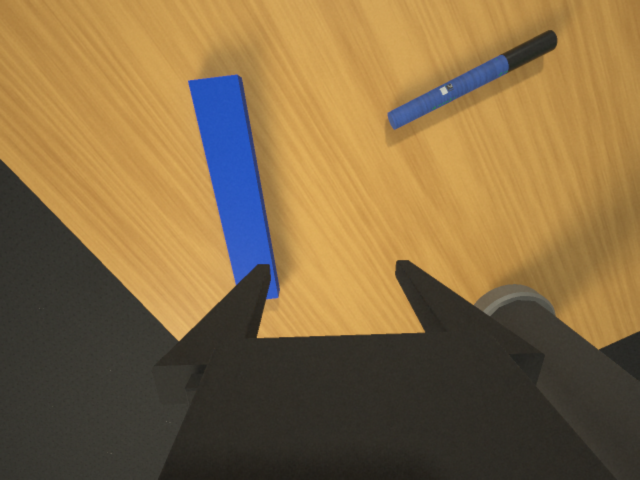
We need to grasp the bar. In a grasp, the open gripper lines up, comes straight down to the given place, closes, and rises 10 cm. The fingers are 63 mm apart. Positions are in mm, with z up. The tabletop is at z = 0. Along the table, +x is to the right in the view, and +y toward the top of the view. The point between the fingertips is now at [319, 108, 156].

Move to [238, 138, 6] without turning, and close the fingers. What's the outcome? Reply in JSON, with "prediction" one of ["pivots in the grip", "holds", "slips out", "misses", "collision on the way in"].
{"prediction": "holds"}

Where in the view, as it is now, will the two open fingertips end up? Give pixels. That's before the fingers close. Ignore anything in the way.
[200, 170] and [268, 169]

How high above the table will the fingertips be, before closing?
6 mm

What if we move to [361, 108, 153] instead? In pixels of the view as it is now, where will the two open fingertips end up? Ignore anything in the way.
[352, 268] and [474, 264]

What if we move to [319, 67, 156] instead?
[274, 338] and [389, 334]

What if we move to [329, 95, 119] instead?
[294, 264] and [394, 261]

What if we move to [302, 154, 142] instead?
[233, 174] and [361, 171]
